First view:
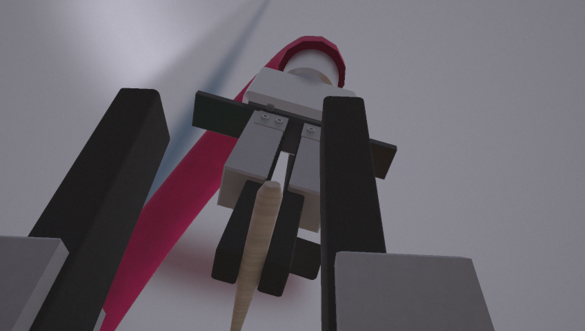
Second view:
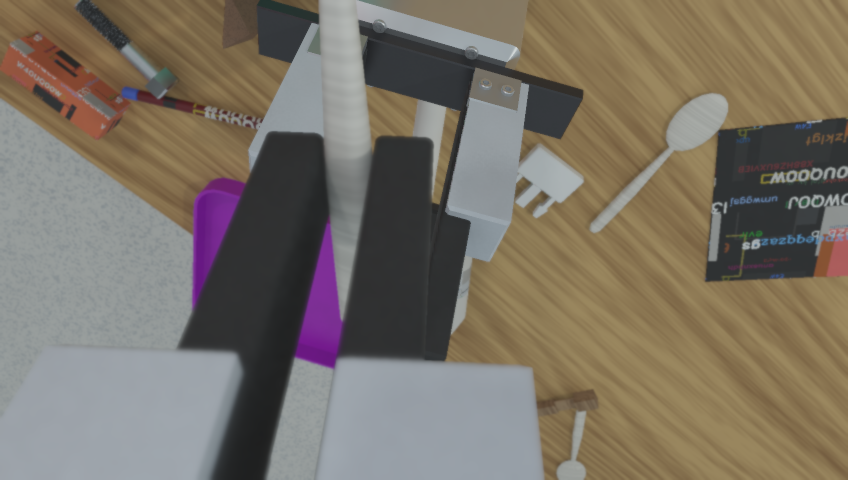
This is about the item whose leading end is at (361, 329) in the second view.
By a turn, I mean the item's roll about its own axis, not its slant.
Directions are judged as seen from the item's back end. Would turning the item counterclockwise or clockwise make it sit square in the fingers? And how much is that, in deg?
counterclockwise, 22 degrees
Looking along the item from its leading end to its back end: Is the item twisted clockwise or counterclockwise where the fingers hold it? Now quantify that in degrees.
counterclockwise, 22 degrees
